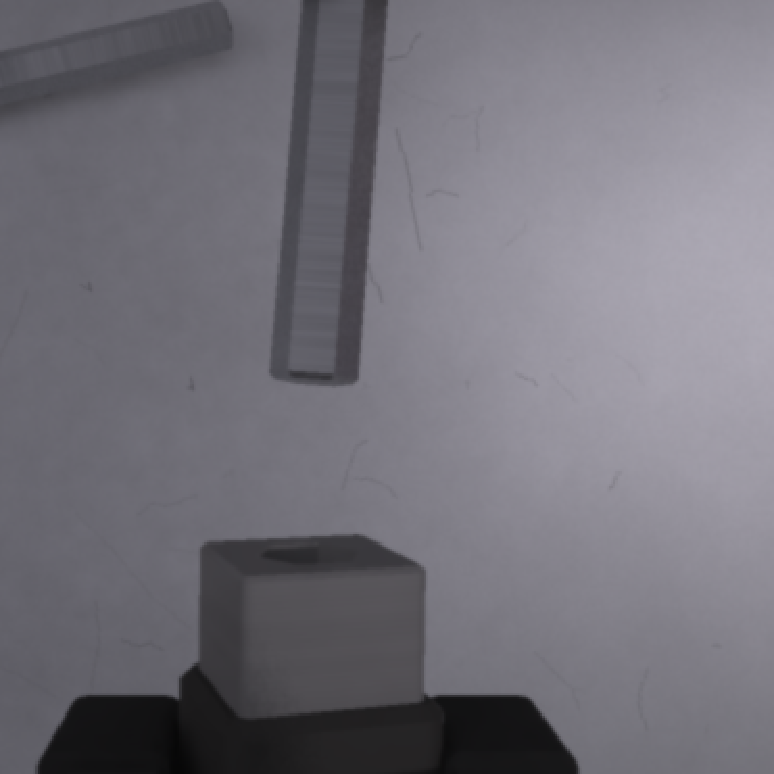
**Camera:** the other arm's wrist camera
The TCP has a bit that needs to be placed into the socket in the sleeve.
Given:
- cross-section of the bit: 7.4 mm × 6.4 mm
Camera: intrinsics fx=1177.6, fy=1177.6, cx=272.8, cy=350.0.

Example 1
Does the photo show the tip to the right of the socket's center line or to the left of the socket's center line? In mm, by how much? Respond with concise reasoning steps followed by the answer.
Tip at (313, 381), socket at (308, 553)
Gap along the axis ≈ 12.4 mm
Pushed straight in, it lands at (311, 531)
Its miss has a component of 2.6 px right
Scale that way ≈ 12.66 px/mm
Offset = 2.6 / 12.66 = 0.2 mm
Answer: Right, 0.2 mm
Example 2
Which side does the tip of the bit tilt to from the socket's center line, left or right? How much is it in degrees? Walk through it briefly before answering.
Tip at (313, 381)
30 mm back along its center line: (342, 33)
If it were straight, that would be at (317, 13)
The difference has a component of 25.2 px right
At about 12.0 px/mm, that's 25.2 / 12.0 = 2.1 mm
Its back end leans asin(2.1 / 30) = 4° that way, so its tip points left
Answer: Left, 4°
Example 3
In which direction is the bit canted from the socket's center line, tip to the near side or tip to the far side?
Near side
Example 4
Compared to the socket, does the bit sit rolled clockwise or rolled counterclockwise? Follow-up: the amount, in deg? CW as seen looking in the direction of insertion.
Clockwise, 23°
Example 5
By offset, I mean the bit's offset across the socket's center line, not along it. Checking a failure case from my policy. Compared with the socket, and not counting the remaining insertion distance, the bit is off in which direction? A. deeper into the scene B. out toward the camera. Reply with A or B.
A
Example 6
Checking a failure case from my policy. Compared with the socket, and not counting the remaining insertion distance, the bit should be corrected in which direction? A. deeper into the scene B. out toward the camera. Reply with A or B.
B
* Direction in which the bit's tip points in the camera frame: [-0.09, 0.99, -0.12]
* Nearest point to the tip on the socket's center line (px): (310, 389)
